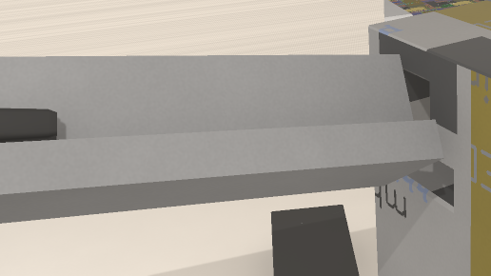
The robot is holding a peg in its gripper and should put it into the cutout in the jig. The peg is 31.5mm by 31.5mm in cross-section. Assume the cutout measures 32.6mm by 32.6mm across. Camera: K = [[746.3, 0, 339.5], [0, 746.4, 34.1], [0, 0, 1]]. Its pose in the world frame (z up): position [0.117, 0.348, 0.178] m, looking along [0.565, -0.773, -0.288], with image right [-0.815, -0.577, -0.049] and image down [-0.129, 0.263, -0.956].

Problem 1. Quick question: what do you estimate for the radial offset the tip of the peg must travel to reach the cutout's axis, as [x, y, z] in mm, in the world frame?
[-0.5, 0.2, -5.5]
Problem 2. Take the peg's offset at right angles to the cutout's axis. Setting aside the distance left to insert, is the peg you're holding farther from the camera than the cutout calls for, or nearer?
Nearer
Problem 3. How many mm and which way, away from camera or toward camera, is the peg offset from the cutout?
2 mm toward the camera.
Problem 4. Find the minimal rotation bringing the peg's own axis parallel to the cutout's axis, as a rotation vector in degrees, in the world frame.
[-9, 4, 4]
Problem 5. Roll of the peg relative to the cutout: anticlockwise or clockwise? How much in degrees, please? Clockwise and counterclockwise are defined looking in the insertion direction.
Anticlockwise, 36°
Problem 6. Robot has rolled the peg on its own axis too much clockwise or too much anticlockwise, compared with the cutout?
anticlockwise
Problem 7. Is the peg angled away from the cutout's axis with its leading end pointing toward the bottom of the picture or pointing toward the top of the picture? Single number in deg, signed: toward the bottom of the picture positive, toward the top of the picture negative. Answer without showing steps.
11
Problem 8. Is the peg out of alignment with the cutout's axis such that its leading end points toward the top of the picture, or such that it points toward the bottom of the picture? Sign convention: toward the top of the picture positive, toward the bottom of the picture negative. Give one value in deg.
-11
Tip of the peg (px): (400, 115)
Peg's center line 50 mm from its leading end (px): (224, 124)
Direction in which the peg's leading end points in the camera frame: [0.89, 0.01, 0.45]
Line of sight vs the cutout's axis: 59°
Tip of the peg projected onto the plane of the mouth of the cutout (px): (413, 112)
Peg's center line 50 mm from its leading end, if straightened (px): (229, 164)
